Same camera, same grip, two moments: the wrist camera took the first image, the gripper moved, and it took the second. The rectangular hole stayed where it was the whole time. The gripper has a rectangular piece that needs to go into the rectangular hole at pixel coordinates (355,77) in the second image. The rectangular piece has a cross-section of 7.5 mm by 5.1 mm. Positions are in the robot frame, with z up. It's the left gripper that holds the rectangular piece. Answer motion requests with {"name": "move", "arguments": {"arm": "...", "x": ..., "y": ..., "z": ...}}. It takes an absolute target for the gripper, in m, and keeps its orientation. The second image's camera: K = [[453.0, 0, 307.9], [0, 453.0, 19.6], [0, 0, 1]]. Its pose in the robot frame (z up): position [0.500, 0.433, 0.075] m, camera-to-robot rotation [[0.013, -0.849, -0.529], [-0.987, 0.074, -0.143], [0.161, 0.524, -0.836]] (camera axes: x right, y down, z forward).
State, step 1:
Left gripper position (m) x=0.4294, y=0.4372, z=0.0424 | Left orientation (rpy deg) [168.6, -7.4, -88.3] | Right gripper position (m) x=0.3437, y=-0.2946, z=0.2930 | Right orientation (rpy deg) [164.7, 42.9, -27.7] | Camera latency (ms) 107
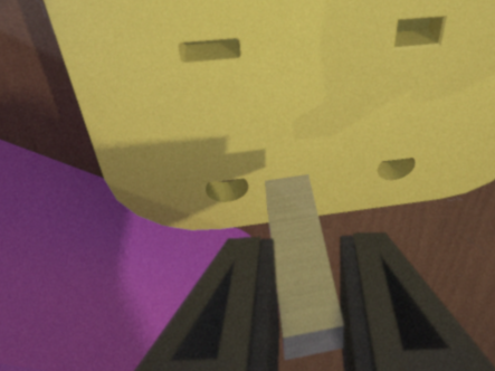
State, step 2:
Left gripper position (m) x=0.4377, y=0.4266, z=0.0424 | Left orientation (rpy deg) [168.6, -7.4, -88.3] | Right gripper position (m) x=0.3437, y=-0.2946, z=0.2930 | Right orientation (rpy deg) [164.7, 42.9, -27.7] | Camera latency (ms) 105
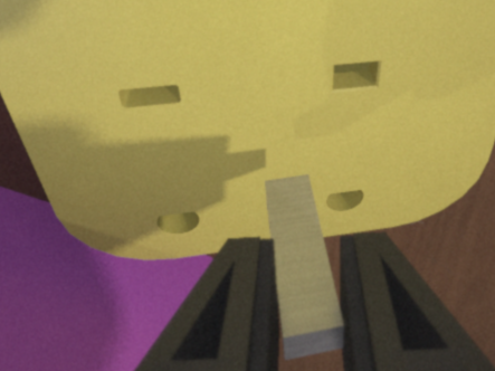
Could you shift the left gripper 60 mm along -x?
{"name": "move", "arguments": {"arm": "left", "x": 0.3777, "y": 0.4266, "z": 0.0424}}
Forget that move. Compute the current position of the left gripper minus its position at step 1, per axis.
x=0.0083, y=-0.0106, z=0.0000
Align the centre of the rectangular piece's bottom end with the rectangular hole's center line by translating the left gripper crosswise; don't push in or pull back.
{"name": "move", "arguments": {"arm": "left", "x": 0.4528, "y": 0.4130, "z": 0.0424}}
